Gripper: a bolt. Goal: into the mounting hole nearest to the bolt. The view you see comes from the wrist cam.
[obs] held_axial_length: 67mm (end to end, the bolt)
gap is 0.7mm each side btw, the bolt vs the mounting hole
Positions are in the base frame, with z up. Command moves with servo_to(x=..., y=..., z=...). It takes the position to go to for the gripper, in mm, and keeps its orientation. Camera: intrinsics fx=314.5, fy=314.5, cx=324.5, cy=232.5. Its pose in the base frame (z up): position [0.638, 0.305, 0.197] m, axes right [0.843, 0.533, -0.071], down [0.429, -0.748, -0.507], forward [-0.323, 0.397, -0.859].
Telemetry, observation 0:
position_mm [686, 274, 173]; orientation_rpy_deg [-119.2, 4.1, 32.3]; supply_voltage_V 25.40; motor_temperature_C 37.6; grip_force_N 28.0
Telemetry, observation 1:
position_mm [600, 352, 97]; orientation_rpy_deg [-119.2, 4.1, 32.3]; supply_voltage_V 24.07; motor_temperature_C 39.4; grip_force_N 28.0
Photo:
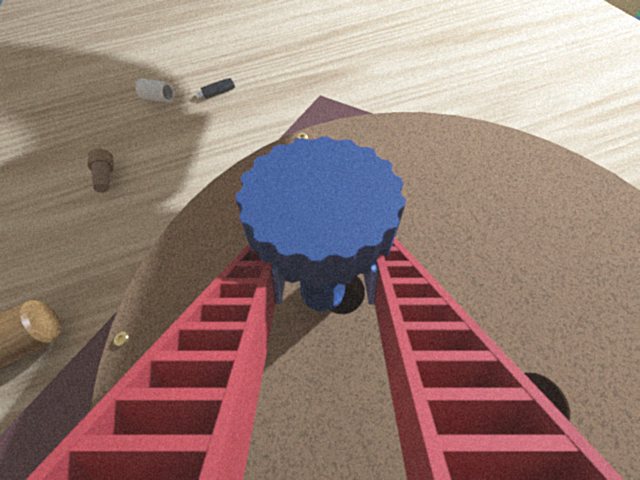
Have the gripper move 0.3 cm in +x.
servo_to(x=603, y=352, z=97)
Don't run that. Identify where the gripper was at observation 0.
[686, 274, 173]
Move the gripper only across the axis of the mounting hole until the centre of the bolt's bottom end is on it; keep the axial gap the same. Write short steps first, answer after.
Now at [600, 352, 97]
Move by [7, 5, 0]
x: 600 + 7 = 607
y: 352 + 5 = 357
z: 97 + 0 = 97
Answer: servo_to(x=607, y=357, z=97)
